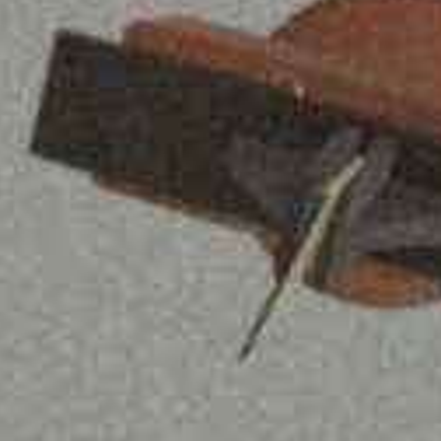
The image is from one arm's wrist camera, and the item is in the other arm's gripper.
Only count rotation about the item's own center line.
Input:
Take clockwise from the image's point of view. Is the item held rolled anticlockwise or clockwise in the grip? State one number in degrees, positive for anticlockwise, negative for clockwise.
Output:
-12
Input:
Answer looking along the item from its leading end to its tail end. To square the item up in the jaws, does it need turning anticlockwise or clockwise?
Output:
anticlockwise
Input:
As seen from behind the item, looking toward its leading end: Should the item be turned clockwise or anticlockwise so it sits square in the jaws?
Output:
clockwise
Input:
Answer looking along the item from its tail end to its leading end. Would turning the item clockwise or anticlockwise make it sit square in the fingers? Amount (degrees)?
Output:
clockwise, 12°
